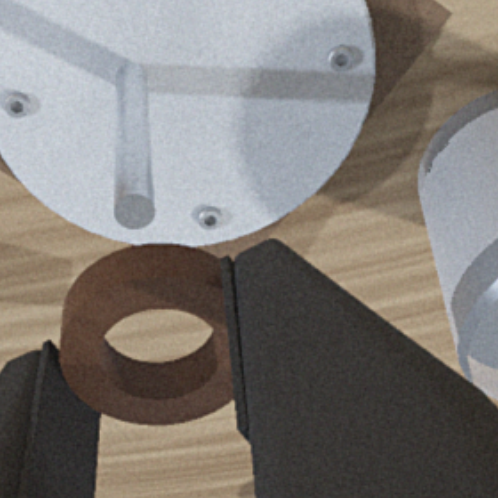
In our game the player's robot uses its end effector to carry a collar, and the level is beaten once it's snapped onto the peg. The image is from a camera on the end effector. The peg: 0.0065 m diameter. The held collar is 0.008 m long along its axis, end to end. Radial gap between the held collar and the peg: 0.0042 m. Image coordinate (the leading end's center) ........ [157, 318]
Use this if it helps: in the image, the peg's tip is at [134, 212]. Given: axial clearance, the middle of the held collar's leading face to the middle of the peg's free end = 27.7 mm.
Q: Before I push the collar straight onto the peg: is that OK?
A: Yes. It's lined up and straight, so guide it straight on.
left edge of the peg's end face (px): [113, 212]
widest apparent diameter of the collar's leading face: 191 px
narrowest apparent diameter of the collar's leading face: 146 px
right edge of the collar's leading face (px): [252, 313]
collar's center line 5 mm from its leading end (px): [159, 343]
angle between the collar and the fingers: 2.5°
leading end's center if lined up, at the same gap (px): [137, 323]
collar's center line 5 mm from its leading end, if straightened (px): [159, 343]
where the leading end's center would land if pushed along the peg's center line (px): [151, 207]
